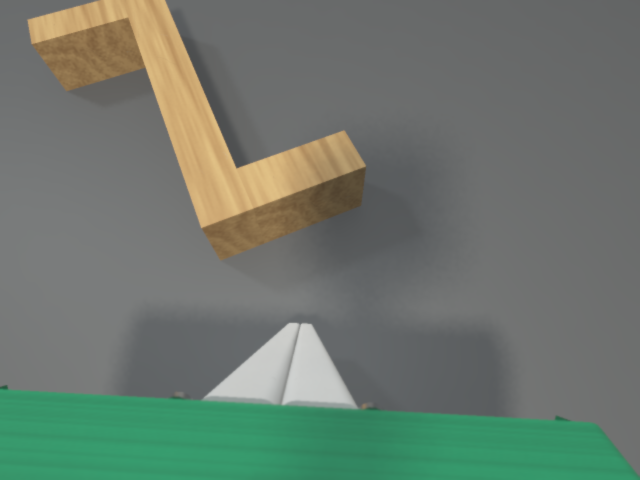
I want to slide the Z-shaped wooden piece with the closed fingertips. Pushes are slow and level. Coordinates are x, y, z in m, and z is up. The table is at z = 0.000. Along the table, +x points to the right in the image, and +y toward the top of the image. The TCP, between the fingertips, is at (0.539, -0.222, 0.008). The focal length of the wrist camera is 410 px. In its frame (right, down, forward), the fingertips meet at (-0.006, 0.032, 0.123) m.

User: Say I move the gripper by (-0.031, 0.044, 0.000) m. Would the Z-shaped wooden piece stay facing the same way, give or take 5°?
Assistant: Yes
